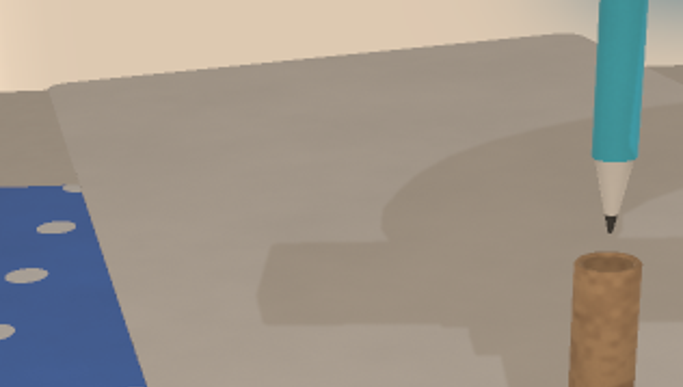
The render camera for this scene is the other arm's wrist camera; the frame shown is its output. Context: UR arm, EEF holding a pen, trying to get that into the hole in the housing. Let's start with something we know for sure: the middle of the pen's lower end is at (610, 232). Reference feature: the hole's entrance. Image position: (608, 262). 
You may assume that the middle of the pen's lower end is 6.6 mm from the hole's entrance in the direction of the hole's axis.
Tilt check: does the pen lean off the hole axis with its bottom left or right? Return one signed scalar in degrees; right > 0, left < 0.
0

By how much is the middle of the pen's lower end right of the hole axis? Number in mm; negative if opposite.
+0.1
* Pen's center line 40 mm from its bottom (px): (621, 44)
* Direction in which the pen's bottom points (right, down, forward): [0.06, 0.88, 0.46]
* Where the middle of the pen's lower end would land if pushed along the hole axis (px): (608, 261)
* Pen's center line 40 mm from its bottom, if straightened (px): (620, 44)
